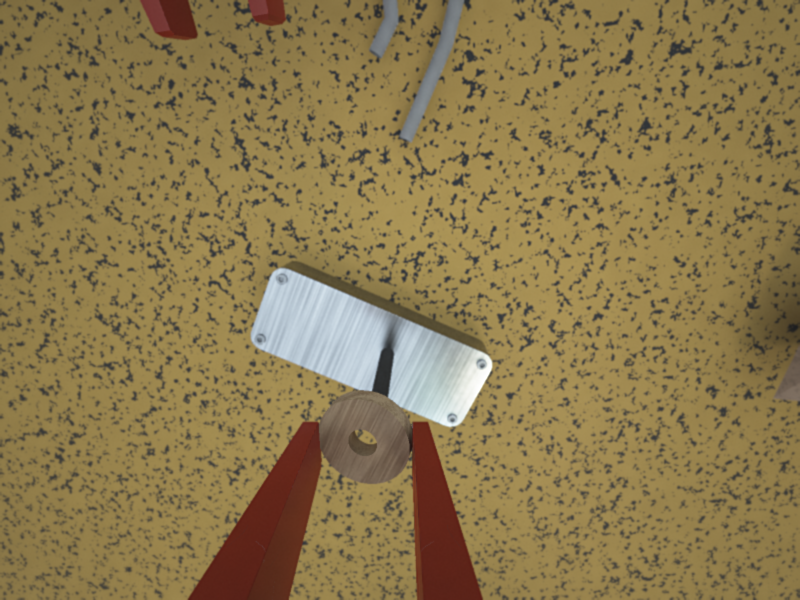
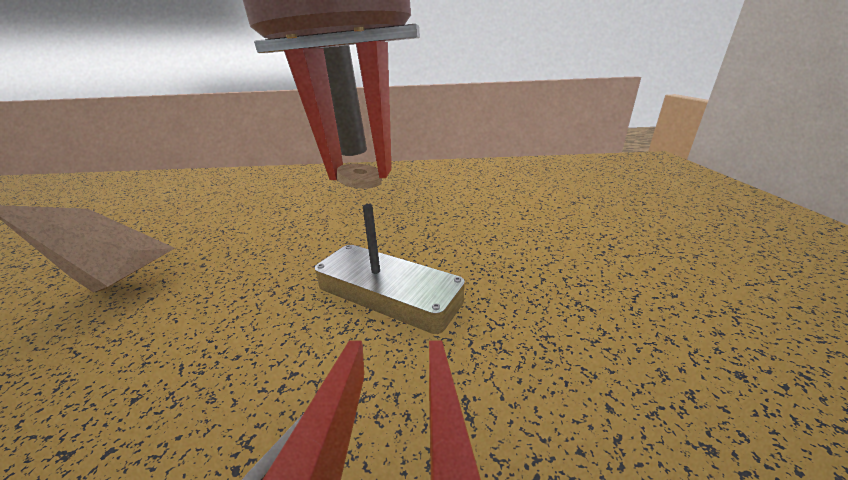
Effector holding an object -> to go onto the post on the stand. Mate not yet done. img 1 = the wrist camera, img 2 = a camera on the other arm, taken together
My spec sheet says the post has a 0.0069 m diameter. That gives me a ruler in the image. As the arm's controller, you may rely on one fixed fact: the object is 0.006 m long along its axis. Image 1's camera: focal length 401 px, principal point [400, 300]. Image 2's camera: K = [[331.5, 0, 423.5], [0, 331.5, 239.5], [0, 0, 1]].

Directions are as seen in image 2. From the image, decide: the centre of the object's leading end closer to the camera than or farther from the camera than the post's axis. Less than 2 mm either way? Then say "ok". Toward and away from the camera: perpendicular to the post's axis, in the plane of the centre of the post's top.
closer
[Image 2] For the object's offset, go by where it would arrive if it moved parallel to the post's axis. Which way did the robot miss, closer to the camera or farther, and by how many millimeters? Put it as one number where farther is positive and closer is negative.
-7.8 mm
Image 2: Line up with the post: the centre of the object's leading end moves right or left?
right
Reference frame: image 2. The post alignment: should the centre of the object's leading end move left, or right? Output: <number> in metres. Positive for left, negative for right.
-0.0028
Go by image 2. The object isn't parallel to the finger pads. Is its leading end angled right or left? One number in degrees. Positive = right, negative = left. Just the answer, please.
-13
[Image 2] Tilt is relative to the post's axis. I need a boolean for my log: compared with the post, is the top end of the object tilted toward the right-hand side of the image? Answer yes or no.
yes
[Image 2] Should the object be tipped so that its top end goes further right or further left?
left
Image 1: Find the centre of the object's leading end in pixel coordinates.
[368, 431]
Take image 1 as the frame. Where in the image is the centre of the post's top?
[375, 417]
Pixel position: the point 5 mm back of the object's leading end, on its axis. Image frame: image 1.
[363, 441]
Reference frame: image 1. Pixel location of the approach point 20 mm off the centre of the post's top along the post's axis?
[368, 453]
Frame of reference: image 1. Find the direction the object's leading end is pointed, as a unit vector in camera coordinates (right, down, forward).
[0.23, -0.27, 0.94]
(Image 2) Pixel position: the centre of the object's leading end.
[359, 180]
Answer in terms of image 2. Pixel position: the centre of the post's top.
[367, 205]
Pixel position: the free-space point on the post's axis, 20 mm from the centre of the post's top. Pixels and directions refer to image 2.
[363, 176]
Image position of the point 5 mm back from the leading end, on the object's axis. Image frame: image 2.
[360, 172]
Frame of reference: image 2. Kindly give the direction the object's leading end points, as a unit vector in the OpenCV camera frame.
[-0.15, 0.85, 0.51]
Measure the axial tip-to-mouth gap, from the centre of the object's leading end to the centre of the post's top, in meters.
0.0208 m
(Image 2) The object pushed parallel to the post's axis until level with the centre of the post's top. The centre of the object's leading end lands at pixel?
[363, 210]
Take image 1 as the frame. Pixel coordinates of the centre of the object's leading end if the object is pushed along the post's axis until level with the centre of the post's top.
[375, 396]
